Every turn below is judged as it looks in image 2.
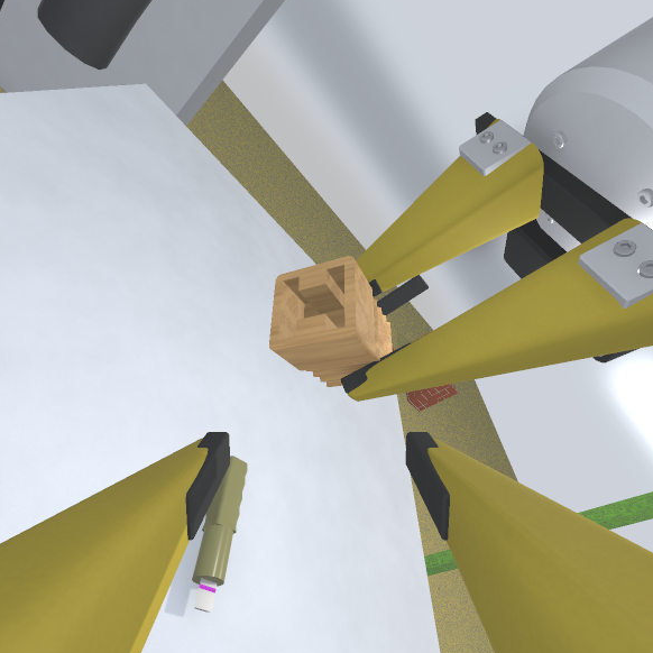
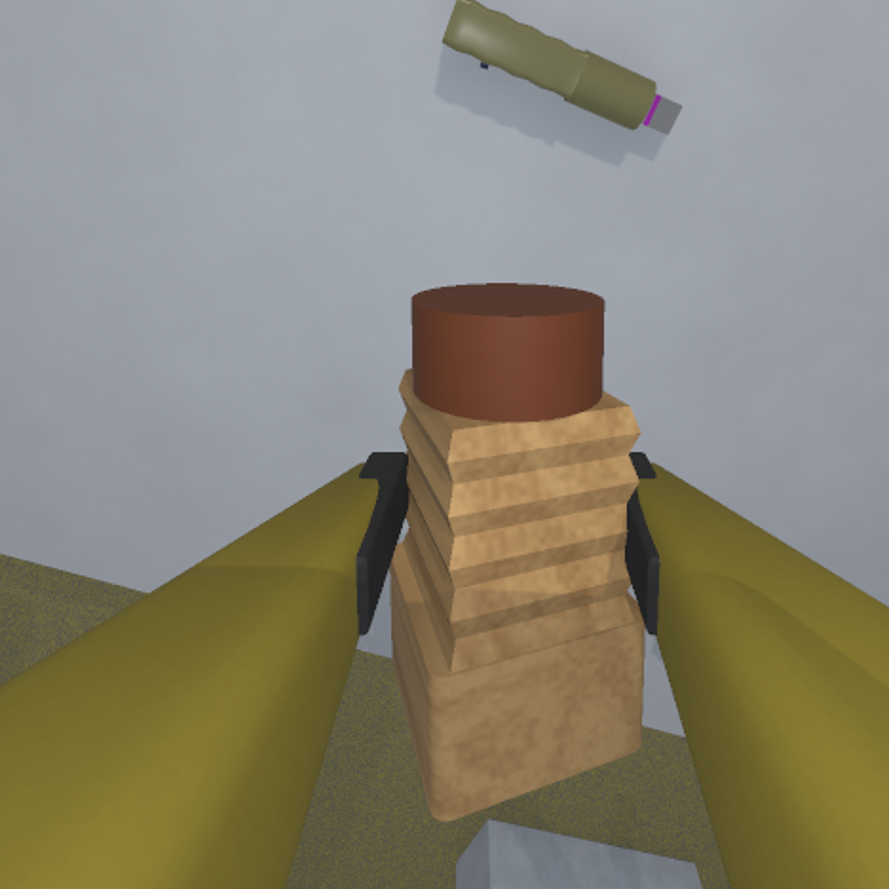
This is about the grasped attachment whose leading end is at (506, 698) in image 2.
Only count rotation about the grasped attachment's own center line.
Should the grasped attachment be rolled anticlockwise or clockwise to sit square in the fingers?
clockwise
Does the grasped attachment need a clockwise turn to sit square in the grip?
yes
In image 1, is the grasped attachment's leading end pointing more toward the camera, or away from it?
toward
